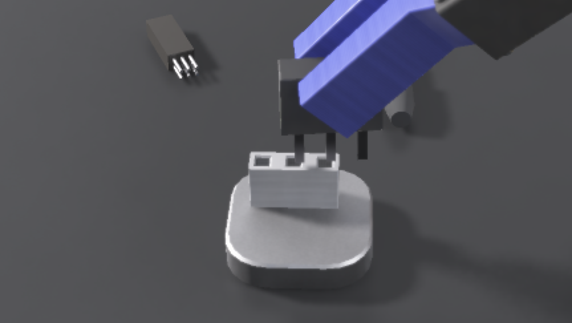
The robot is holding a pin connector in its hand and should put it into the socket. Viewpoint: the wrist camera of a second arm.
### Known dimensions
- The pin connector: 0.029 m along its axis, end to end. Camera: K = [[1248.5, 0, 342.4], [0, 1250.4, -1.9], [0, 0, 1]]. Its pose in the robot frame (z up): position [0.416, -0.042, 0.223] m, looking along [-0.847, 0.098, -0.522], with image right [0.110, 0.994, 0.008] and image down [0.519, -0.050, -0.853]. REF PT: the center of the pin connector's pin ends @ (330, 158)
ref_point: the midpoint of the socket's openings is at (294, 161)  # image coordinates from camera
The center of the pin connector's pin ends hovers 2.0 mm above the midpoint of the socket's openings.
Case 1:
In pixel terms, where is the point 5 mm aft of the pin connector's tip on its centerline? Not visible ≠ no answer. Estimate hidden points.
(330, 142)

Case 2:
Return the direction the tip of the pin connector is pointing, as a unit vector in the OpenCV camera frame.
[0.00, 0.85, 0.53]

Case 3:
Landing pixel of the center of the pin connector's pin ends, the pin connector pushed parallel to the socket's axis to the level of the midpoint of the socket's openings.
(330, 164)

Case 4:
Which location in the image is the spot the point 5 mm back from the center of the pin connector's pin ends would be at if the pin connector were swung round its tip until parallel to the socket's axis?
(330, 142)

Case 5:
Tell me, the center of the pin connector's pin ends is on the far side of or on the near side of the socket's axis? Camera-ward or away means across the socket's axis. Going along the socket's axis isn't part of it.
near side

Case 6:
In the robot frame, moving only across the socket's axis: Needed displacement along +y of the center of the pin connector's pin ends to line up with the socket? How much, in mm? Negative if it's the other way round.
-9

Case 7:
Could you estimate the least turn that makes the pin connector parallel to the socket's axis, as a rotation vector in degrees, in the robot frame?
[0, -1, 0]

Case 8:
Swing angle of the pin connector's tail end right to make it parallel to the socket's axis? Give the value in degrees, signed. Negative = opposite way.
0

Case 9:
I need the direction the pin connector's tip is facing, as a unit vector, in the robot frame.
[-0.01, 0.01, -1.00]

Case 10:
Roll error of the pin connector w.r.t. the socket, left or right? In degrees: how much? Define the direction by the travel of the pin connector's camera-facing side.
6° right

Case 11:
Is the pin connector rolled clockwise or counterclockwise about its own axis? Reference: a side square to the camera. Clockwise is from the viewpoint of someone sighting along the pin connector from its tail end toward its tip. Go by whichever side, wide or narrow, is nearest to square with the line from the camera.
counterclockwise

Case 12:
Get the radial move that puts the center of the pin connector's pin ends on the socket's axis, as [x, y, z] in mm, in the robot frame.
[-2.2, -9.2, 0.0]
